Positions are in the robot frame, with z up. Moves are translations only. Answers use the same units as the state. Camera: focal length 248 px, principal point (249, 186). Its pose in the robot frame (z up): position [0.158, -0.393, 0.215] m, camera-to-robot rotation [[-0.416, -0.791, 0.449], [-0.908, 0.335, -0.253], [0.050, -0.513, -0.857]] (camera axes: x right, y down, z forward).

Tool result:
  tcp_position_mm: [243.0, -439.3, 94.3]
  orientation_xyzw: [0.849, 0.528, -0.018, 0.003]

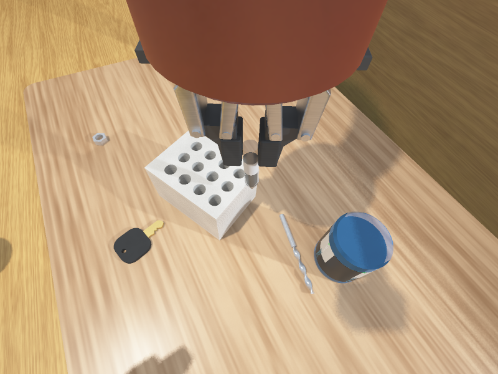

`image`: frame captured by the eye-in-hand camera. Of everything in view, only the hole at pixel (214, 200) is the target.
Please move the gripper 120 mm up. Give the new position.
[243.0, -439.3, 214.3]
